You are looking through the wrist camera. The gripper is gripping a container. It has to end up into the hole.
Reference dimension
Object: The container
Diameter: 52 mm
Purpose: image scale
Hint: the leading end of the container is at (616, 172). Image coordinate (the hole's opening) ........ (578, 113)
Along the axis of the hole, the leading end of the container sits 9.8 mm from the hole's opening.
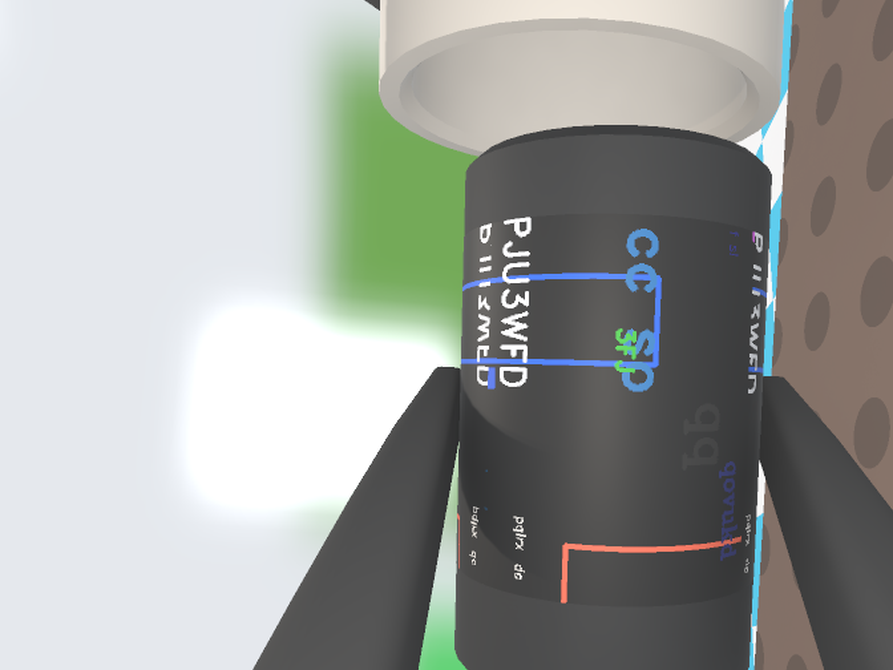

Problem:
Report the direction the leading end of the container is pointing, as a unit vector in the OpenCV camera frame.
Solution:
[0.03, -1.00, -0.06]
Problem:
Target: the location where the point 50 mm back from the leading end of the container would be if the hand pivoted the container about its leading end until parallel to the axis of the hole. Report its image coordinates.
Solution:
(607, 459)
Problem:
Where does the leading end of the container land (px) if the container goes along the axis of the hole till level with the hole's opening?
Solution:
(618, 114)
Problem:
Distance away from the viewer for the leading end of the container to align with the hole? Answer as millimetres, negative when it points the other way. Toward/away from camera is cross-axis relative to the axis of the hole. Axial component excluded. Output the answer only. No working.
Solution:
-1
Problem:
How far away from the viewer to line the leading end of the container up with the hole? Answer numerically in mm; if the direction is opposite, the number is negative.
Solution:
-1
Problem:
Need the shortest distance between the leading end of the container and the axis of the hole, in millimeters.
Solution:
7 mm
